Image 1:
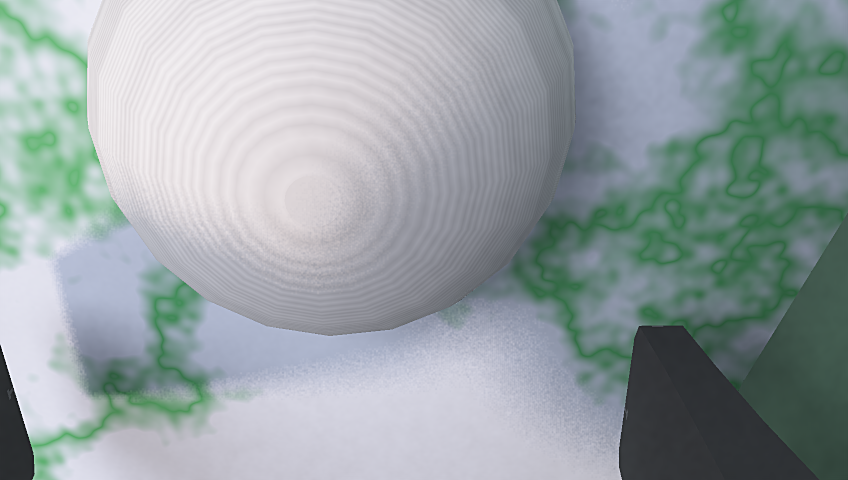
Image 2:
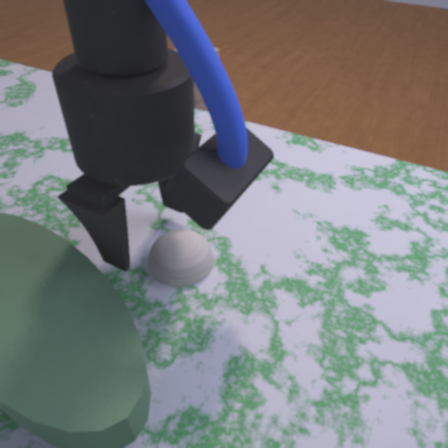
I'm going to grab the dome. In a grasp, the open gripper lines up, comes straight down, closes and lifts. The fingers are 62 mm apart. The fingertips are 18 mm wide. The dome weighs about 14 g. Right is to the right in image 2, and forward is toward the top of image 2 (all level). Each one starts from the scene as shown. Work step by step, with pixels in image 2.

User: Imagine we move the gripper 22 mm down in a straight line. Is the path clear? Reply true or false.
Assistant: Path of the gripper's tip: (148, 234) to (151, 256)
Height above the table: 10 mm to -12 mm
After 10 mm, a finger hits the table at (166, 216).
Answer: false

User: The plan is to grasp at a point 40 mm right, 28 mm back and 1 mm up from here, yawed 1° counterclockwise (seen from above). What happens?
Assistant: Open fingertips: (177, 298) and (225, 235)
Their height above the table: 11 mm
Way in: clear.
The fingers overlap it by 9 mm from their tips.
They meet a corner or a slope.
That's too steep for friction to hold.
Answer: It slips out as the fingers close.

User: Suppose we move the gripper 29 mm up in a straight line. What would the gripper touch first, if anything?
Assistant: Path of the gripper's tip: (148, 234) to (143, 202)
Height above the table: 10 mm to 39 mm
Nothing is in the way.
Answer: Nothing
